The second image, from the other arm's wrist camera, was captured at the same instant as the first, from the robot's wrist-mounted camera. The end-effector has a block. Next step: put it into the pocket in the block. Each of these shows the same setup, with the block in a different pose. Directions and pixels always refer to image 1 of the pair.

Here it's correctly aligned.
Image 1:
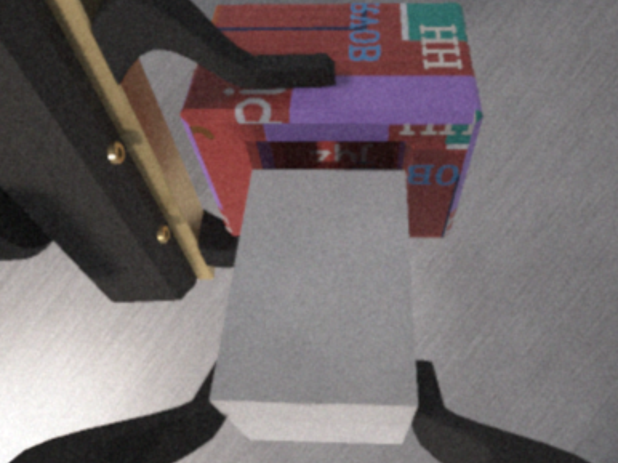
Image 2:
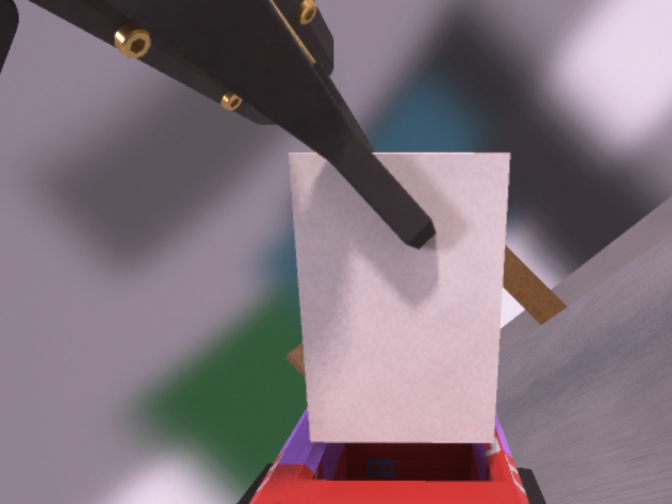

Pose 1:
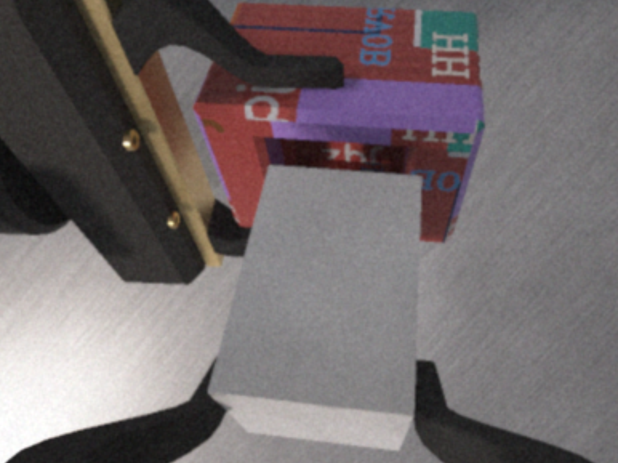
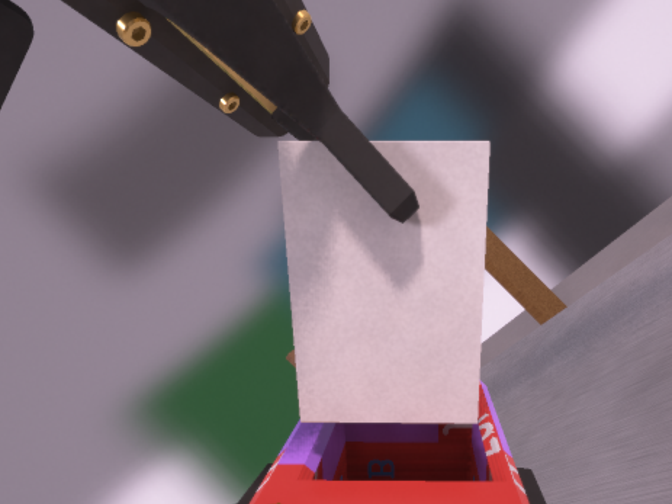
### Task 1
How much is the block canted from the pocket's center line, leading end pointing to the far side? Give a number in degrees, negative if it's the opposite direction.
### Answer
0

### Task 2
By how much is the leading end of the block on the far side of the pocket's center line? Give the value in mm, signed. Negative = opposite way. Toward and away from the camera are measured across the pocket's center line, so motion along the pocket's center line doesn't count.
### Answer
-3.1

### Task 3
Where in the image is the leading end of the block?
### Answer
(346, 214)

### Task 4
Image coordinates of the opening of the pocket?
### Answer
(337, 192)

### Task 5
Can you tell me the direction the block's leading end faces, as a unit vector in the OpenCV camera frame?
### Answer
[0.12, -0.82, 0.56]

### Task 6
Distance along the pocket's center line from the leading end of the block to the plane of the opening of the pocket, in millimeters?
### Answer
8.8 mm
